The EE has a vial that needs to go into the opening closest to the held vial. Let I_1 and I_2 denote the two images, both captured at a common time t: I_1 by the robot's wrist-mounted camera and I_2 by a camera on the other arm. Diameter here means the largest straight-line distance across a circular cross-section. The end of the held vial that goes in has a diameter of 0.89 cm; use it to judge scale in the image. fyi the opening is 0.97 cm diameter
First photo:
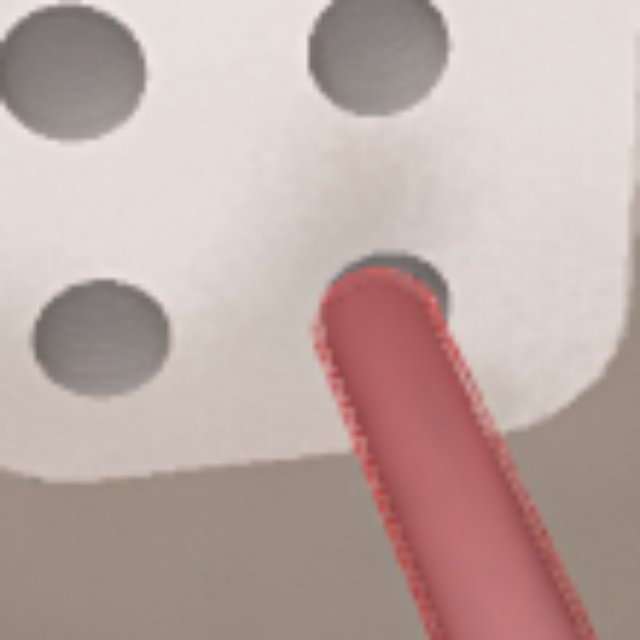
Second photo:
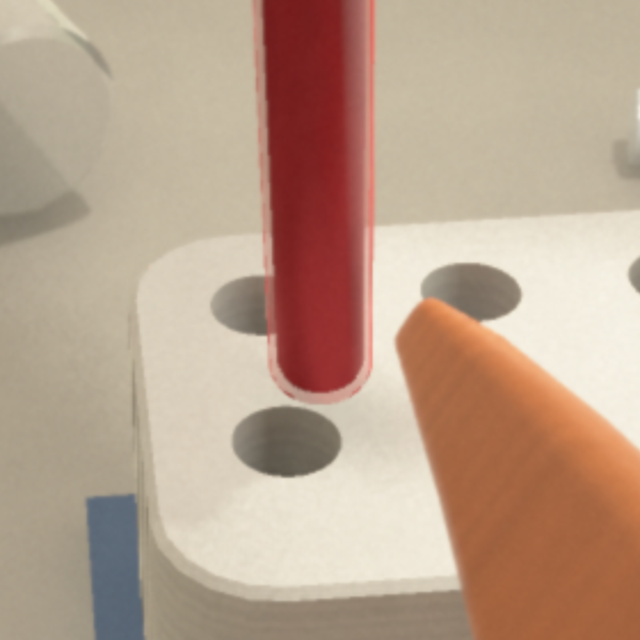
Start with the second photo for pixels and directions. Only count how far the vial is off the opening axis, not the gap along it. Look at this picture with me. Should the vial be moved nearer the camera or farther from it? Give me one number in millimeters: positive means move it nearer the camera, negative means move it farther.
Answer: +2.4 mm
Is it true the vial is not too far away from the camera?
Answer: No
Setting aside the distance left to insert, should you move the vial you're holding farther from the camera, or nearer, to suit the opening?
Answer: Nearer
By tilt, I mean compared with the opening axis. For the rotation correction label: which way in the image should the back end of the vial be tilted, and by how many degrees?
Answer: Right, 2.5°
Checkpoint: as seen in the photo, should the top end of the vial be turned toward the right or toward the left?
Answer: right
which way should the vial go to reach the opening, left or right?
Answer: left
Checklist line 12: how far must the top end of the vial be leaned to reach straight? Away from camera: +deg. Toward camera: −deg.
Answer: 4.1°
